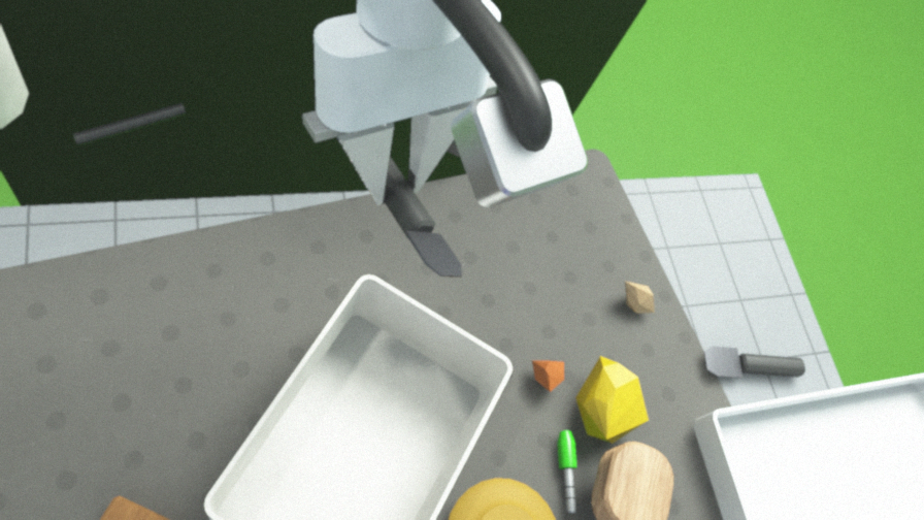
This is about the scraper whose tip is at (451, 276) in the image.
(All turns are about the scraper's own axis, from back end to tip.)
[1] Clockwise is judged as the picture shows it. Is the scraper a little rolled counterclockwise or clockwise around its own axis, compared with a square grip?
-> clockwise
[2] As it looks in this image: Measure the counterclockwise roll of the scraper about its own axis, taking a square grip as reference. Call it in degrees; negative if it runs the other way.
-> -30
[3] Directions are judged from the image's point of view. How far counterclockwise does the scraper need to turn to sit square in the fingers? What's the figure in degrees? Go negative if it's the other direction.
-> 30
